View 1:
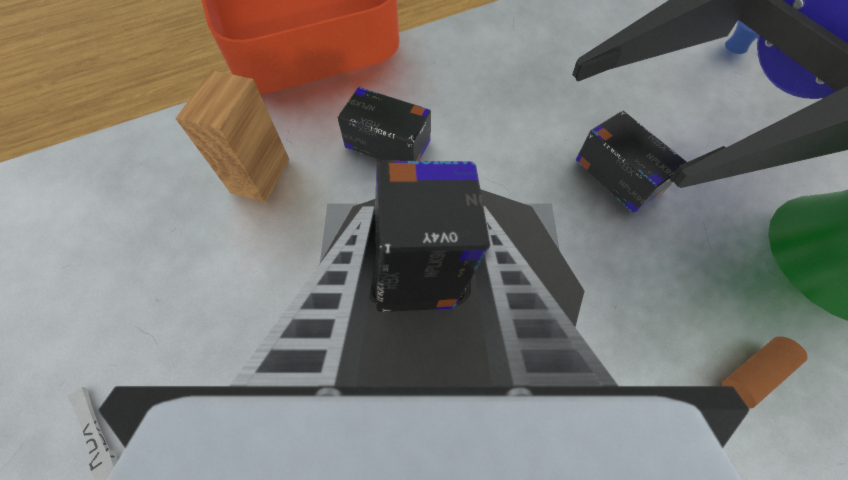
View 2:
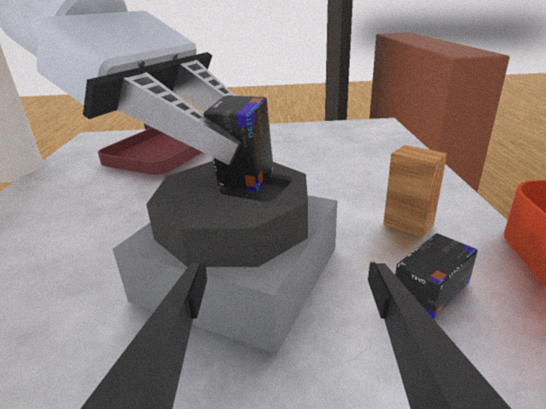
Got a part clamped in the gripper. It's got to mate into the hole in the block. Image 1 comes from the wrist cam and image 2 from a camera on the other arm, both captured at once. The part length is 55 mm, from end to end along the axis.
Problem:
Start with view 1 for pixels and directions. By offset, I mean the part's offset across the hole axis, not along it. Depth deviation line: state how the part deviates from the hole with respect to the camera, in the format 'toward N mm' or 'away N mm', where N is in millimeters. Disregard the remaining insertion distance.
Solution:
toward 9.0 mm
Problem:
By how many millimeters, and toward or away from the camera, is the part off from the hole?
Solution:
9.0 mm toward the camera.
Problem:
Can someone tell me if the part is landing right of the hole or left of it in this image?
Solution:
It's landing left of it.
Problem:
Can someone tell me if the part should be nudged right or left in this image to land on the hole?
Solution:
It should be nudged right.
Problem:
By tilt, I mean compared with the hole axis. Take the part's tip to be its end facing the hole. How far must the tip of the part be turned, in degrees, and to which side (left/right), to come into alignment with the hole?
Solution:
7 degrees, right
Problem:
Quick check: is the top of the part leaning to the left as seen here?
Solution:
No.
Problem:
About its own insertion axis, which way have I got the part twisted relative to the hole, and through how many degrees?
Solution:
Counterclockwise, through 5 degrees.
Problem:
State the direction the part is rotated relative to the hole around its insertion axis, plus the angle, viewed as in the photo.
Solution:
counterclockwise, 5°
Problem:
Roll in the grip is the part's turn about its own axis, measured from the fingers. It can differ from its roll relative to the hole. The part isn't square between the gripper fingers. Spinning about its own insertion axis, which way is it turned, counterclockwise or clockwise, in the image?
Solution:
counterclockwise
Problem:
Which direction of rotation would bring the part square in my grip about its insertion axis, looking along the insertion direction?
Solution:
Clockwise
